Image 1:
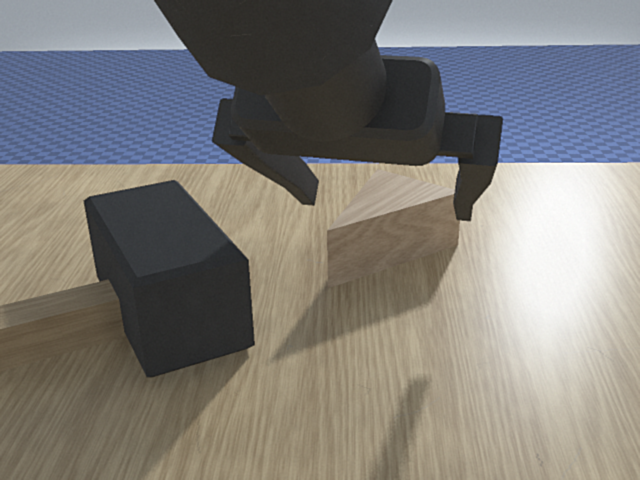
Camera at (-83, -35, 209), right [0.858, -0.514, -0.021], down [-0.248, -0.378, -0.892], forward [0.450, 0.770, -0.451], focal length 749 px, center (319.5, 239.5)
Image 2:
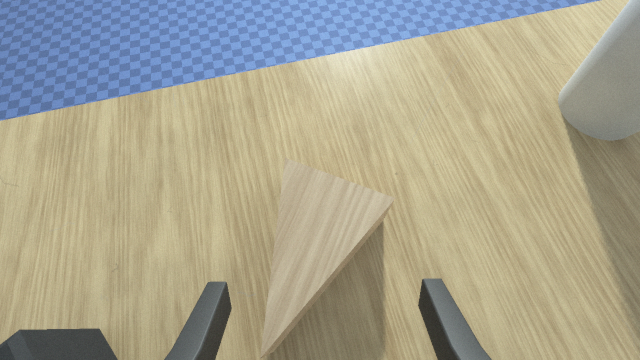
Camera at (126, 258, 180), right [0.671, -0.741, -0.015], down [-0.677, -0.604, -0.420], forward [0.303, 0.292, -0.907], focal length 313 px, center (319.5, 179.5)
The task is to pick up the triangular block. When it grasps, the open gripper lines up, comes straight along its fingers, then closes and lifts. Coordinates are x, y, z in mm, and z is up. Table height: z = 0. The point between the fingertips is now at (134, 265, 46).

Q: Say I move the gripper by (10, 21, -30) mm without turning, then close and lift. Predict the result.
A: It's held firmly, and lifts cleanly.
